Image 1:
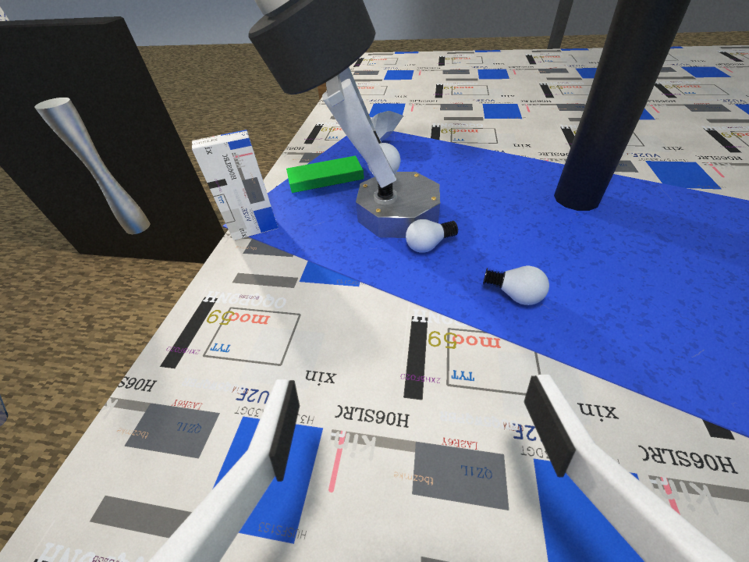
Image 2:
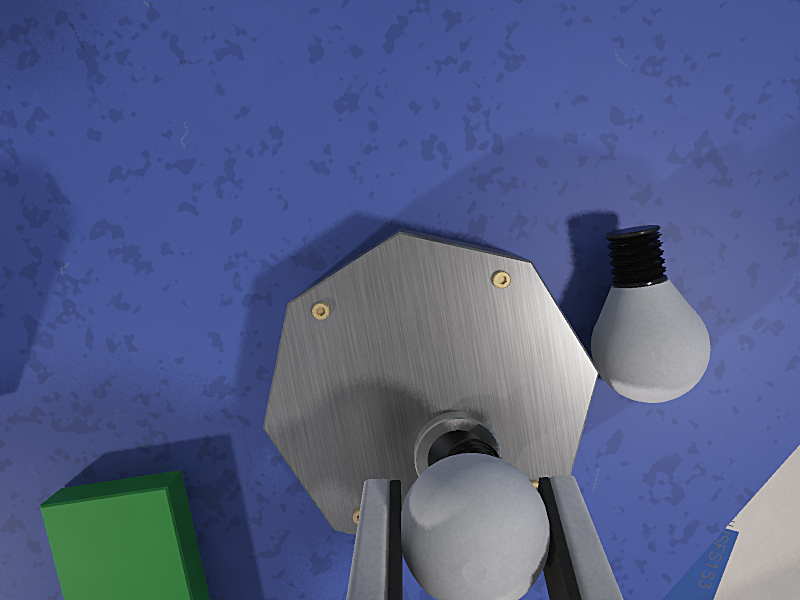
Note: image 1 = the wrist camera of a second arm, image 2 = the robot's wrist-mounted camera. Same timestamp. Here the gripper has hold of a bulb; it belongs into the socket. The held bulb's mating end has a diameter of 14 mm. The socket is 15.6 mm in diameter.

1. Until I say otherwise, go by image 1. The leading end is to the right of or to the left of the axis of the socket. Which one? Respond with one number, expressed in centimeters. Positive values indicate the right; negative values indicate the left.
+0.04
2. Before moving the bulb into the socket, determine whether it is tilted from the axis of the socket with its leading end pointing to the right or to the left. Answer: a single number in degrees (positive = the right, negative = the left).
+1
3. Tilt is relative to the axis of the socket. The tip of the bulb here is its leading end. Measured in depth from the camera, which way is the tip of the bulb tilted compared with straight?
Toward the camera
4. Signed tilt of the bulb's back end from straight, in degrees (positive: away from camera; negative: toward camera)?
+5°
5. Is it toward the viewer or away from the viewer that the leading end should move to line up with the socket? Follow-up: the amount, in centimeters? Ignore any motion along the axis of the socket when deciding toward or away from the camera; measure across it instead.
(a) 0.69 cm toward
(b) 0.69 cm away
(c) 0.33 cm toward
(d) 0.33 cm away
d
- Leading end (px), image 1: [385, 193]
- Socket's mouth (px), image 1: [385, 193]
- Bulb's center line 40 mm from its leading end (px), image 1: [383, 151]
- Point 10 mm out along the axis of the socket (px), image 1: [385, 184]
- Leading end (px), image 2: [472, 463]
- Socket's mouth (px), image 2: [458, 459]
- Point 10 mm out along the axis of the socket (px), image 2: [462, 476]
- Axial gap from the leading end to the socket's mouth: 0.26 cm
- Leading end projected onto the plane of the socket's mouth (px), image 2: [471, 459]
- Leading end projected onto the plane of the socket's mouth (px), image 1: [385, 195]
